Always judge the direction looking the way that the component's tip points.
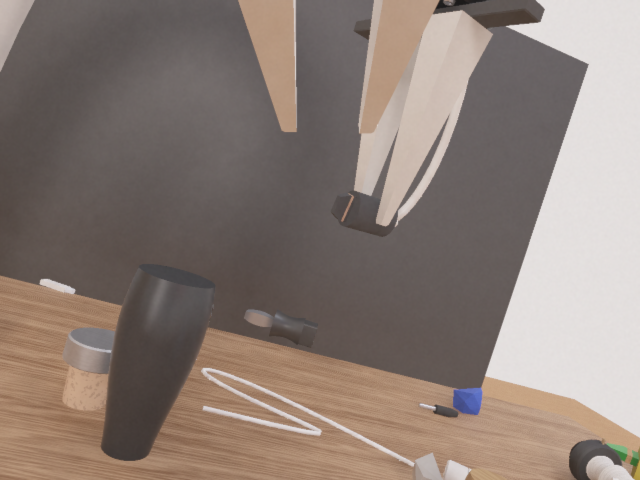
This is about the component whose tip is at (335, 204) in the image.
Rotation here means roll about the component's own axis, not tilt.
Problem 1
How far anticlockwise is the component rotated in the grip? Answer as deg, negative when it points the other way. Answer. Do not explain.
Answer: +10
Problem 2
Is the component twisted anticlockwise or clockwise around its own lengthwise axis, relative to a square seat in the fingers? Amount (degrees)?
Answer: 10 degrees anticlockwise
